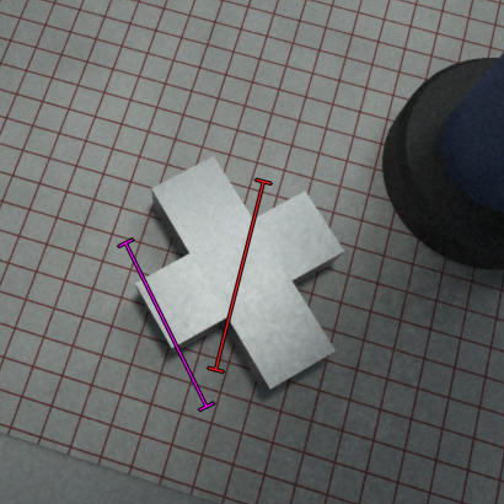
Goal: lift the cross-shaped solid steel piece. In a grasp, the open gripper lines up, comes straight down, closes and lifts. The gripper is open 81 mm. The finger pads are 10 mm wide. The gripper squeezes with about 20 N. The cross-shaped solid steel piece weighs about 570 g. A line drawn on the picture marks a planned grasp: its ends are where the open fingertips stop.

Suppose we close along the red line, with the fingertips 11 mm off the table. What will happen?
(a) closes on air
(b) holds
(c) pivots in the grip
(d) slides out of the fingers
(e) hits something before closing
b
